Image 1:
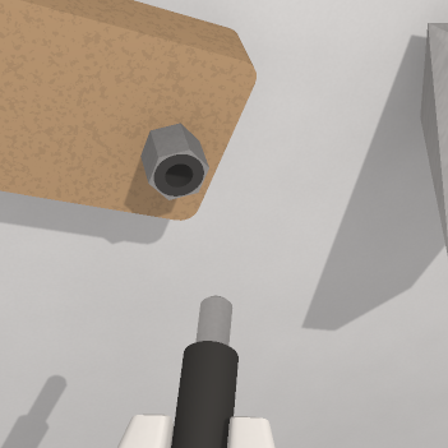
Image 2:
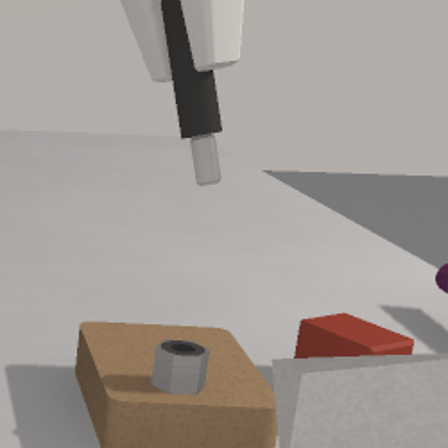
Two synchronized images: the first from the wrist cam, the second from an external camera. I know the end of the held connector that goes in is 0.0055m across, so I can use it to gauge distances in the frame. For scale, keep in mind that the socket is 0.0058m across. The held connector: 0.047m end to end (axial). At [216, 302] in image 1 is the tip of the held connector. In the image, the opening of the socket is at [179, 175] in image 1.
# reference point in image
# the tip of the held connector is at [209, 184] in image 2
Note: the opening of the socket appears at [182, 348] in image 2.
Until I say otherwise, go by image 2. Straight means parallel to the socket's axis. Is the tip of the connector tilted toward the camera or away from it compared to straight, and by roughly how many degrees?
Toward the camera, 10°

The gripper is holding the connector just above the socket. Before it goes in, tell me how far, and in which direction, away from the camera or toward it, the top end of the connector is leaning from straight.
10 degrees, away from the camera

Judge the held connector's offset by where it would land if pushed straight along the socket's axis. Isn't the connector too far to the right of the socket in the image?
Yes

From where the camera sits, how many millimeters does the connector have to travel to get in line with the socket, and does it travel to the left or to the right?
0.9 mm, to the left

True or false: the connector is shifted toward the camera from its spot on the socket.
False

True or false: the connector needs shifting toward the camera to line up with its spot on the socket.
True
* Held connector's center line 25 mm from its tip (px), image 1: [202, 432]
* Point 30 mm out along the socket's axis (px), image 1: [212, 277]
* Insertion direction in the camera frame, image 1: [-0.25, -0.73, 0.64]
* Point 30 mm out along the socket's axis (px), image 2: [200, 221]
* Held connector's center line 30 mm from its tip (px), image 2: [188, 48]
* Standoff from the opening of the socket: 38.0 mm
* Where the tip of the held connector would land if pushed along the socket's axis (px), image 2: [187, 346]
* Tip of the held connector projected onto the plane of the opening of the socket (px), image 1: [173, 168]

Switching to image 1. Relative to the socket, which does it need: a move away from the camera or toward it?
away

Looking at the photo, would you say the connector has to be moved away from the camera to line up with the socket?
Yes
